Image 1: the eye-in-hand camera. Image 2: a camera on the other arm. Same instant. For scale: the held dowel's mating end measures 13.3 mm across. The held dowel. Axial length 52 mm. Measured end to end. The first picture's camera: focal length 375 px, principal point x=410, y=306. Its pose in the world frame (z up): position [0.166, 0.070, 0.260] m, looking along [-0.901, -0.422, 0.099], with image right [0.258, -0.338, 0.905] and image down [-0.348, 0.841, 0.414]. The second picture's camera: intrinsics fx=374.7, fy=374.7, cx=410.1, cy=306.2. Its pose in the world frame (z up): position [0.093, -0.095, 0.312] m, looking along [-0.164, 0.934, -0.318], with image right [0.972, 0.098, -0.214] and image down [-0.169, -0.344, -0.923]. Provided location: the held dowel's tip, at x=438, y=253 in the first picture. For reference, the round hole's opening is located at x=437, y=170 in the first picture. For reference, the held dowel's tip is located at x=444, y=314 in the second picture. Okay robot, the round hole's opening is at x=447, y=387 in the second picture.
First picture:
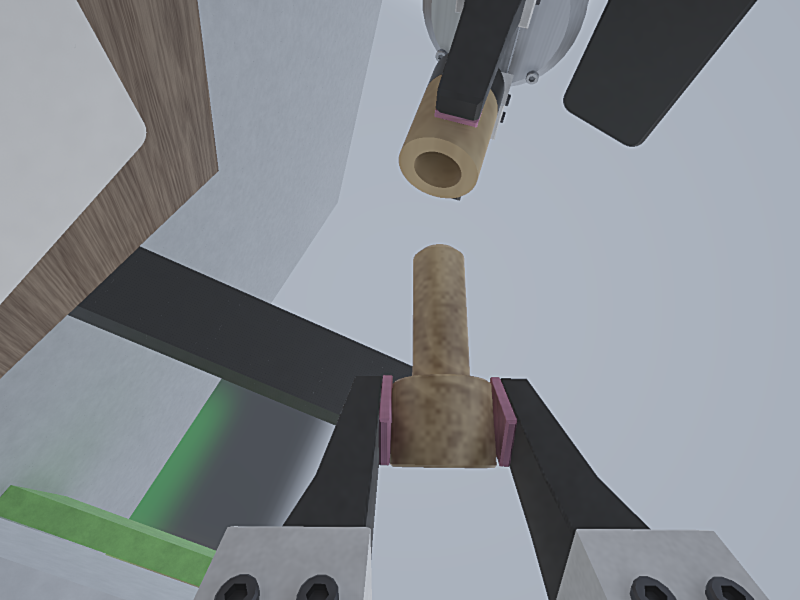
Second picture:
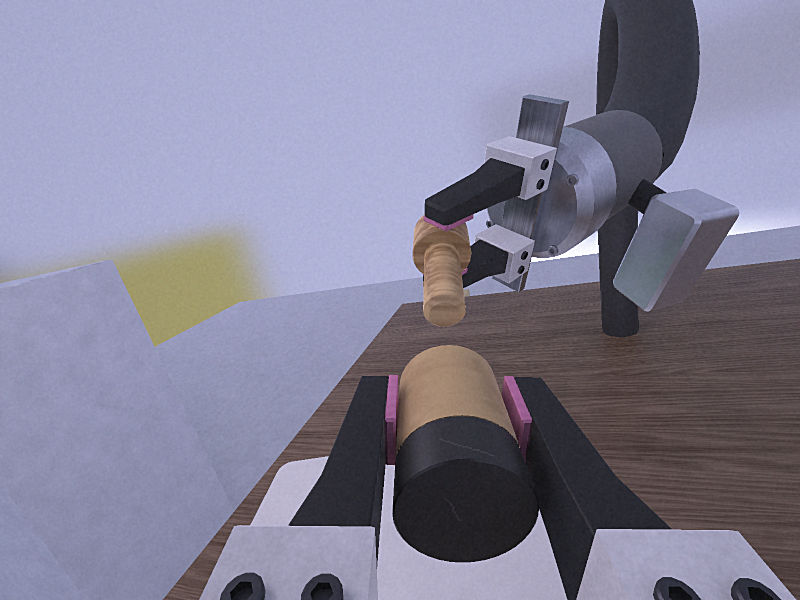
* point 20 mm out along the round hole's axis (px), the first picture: x=417, y=226
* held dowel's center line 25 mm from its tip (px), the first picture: x=440, y=344
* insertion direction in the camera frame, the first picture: [0.30, -0.89, 0.34]
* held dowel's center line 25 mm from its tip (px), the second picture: x=442, y=269
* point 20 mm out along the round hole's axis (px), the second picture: x=441, y=348
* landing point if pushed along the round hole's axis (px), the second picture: x=452, y=360
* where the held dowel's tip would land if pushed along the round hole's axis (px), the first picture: x=463, y=175
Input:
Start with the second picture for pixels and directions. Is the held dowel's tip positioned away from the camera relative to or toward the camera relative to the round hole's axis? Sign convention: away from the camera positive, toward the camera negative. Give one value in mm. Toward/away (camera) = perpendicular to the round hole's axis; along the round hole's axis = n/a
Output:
-8
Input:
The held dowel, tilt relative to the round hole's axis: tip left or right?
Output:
left
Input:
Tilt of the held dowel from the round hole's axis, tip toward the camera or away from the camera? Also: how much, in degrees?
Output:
away, 16°
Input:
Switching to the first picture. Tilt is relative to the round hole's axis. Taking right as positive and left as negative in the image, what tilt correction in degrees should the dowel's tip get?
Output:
16°
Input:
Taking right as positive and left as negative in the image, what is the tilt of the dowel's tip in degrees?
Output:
-16°
